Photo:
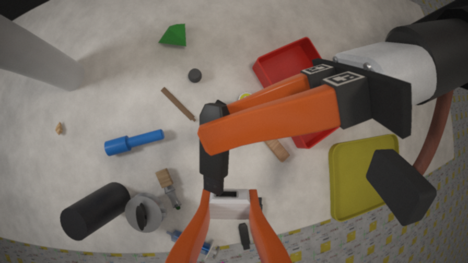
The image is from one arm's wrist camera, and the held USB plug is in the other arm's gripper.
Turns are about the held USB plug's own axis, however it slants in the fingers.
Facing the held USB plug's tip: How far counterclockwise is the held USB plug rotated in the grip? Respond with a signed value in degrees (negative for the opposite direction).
30
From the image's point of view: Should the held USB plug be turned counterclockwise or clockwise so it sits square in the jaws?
counterclockwise
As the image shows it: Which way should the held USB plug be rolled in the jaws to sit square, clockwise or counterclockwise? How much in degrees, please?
30° counterclockwise
